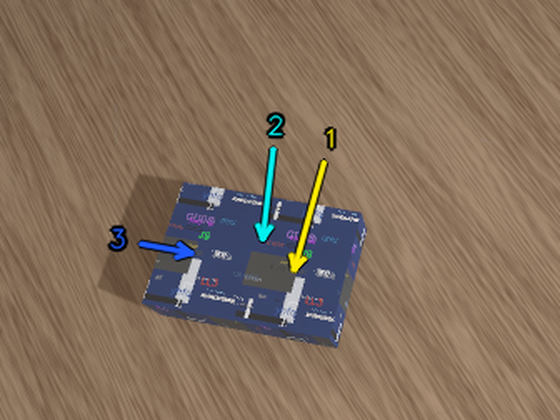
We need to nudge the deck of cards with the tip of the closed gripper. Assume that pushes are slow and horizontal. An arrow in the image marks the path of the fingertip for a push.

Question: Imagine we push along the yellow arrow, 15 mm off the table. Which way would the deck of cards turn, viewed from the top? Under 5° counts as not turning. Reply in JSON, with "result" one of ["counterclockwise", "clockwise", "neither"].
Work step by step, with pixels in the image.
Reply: The push goes from (324, 162) to (294, 269).
In the image, it goes mostly down.
The center of mass is at (259, 264). Projected to the push's height, it's at (256, 260).
The push's line passes right of the center of mass.
Pushing down, right of the center of mass, turns it clockwise.
Answer: {"result": "clockwise"}
